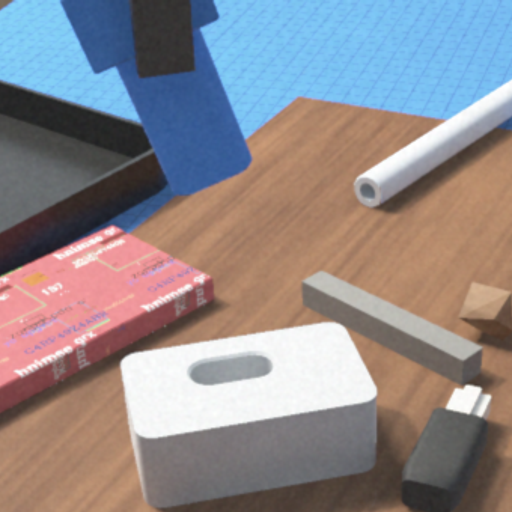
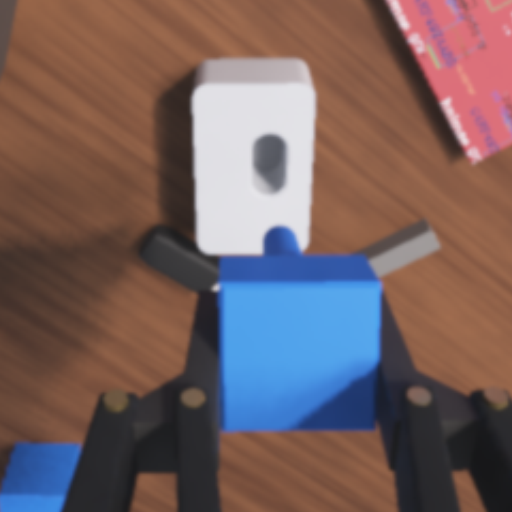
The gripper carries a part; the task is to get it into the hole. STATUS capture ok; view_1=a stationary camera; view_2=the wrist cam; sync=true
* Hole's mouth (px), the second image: (268, 166)
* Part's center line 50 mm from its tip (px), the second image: (292, 326)
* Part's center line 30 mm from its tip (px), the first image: (173, 85)
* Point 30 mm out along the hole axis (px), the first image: (225, 286)
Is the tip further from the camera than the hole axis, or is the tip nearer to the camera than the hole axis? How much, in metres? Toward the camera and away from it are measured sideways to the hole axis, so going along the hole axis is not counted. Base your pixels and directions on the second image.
Nearer, 0.0012 m
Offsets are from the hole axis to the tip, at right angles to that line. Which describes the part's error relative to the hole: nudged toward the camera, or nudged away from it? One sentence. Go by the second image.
It's nudged toward the camera.
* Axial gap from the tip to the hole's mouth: 0.0660 m
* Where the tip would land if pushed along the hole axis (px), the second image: (269, 163)
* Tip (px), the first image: (213, 177)
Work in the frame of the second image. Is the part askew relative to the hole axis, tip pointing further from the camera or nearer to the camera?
Further
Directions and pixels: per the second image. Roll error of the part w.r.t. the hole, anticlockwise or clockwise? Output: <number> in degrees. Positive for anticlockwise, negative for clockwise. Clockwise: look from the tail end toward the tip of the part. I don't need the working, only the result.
0.0
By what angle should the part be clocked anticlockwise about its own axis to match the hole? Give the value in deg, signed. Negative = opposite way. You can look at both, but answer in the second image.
0.0
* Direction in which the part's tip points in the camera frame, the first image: [0.35, 0.73, 0.58]
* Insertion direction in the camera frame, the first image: [0.06, 0.82, 0.57]
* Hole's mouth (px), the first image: (231, 367)
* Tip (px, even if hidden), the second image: (279, 262)
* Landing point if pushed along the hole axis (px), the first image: (227, 368)
